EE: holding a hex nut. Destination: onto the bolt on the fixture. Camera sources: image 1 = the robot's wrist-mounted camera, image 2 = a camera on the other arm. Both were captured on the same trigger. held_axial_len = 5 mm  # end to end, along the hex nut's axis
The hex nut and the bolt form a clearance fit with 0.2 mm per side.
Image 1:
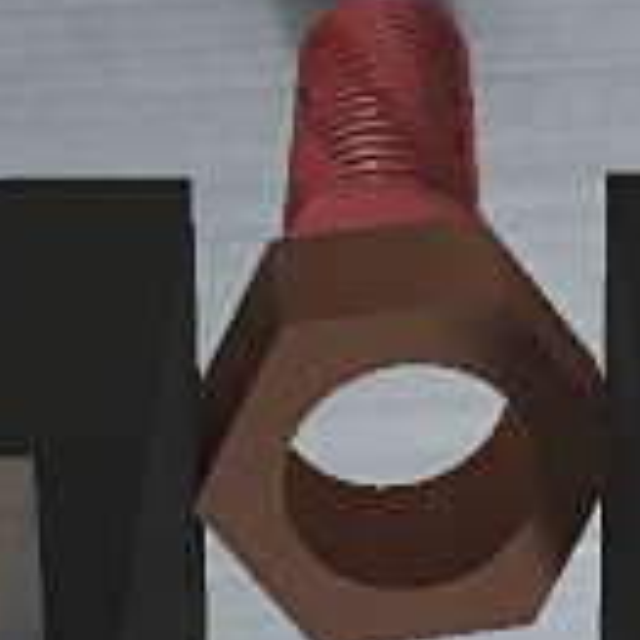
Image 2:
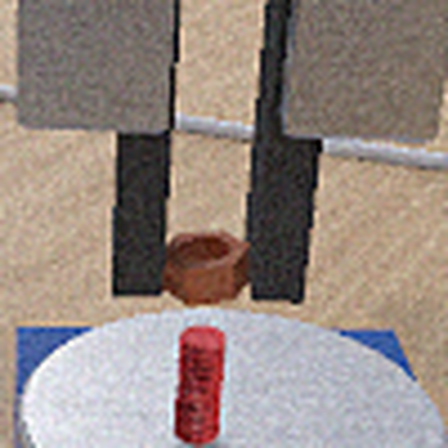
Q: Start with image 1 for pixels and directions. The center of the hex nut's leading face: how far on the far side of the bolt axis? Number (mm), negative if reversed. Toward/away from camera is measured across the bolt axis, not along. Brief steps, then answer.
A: Image 1: leading end at (390, 380), bolt at (381, 270)
Image 2: leading end at (205, 286), bolt at (203, 335)
Let g be the gap along the axis, d the offset away from image 1's camera, and s the offset to the right in image 1
s ≈ 0.3 mm
In image 1 it looks 2.9 mm out along the axis: 0.47 g + 0.88 d = 2.9
In image 2 it looks 6.0 mm out along the axis: 0.87 g + 0.49 d - 0.04 s = 6.0
Solving: g = 7.2 mm, d = -0.6 mm
Answer: -0.6
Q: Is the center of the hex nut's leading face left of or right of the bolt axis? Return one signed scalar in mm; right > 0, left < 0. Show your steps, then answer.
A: Leading end at (390, 380), bolt at (381, 270)
Gap along the axis ≈ 7.2 mm
Pushed straight on, it lands at (391, 254)
Its miss has a component of 9.1 px right
Scale that way ≈ 34.38 px/mm
Offset = 9.1 / 34.38 = 0.3 mm
Answer: 0.3
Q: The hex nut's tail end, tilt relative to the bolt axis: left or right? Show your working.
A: Leading end at (390, 380)
10 mm back along its center line: (433, 586)
If it were straight, that would be at (389, 594)
The difference has a component of 43.5 px right
At about 42.26 px/mm, that's 43.5 / 42.26 = 1.0 mm
Its tail end leans asin(1.0 / 10) = 6° that way, so its leading end points left
Answer: Right
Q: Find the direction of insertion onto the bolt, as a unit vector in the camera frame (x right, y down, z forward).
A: [-0.01, -0.34, 0.94]
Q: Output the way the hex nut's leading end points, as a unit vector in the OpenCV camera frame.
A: [-0.11, -0.32, 0.94]
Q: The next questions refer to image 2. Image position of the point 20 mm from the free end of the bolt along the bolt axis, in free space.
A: (215, 189)
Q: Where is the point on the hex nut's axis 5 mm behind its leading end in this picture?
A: (204, 250)
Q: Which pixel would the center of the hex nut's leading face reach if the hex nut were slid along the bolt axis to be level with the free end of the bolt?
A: (201, 337)
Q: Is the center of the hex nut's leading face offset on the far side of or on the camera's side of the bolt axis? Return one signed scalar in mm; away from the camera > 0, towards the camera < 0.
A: -0.5
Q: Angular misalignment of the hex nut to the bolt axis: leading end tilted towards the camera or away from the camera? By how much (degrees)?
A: 2° away
